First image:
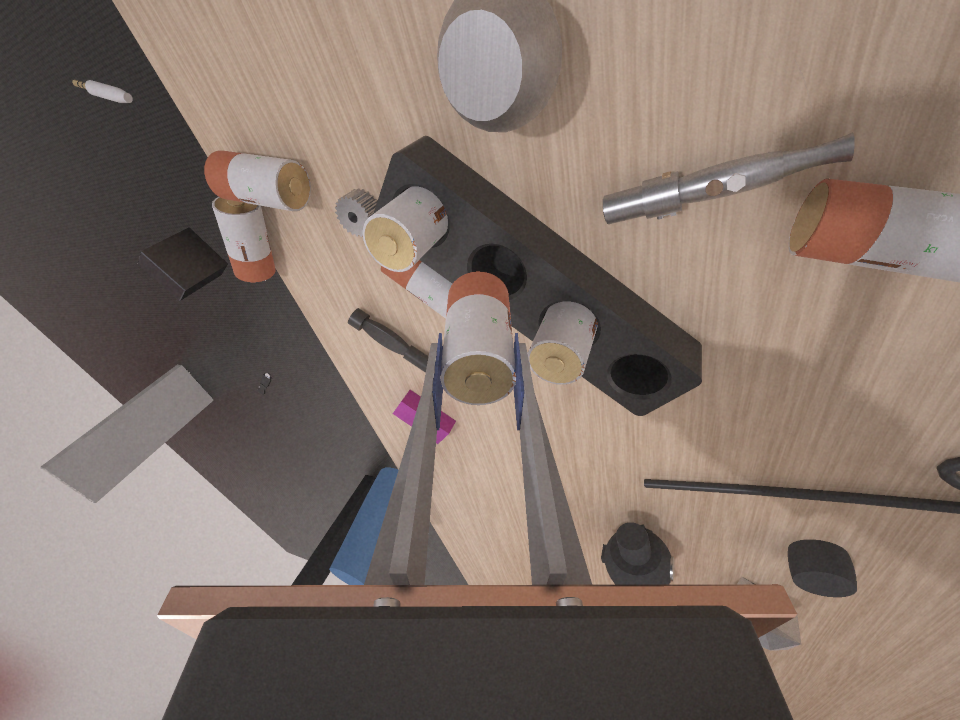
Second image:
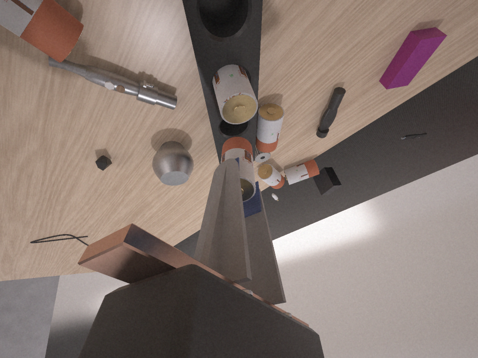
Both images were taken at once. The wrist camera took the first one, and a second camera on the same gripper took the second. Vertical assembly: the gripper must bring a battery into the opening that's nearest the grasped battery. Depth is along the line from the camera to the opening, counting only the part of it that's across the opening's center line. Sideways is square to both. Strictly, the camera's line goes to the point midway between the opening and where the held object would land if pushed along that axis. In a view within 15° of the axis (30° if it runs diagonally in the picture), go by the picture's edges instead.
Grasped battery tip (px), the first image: (478, 298)
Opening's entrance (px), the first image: (496, 273)
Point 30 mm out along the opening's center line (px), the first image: (472, 308)
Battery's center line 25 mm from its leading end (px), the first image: (478, 334)
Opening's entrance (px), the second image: (234, 126)
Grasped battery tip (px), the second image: (237, 149)
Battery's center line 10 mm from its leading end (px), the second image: (237, 156)
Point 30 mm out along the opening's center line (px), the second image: (242, 152)
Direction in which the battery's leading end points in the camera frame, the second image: [0.00, -0.68, 0.73]
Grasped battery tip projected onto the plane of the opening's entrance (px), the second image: (231, 127)
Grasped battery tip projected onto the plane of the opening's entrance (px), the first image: (498, 268)
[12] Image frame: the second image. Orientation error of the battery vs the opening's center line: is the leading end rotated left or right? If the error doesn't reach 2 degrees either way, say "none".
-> Right
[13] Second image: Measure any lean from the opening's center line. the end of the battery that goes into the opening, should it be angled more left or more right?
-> left
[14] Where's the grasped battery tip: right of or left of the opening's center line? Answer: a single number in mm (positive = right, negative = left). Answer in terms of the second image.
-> -3.3
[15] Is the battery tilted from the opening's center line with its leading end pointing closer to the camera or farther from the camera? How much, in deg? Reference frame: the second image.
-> 20 degrees farther
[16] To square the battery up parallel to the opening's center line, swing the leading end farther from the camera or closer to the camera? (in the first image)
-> Closer
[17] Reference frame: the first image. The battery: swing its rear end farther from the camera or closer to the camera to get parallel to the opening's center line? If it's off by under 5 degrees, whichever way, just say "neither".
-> Farther
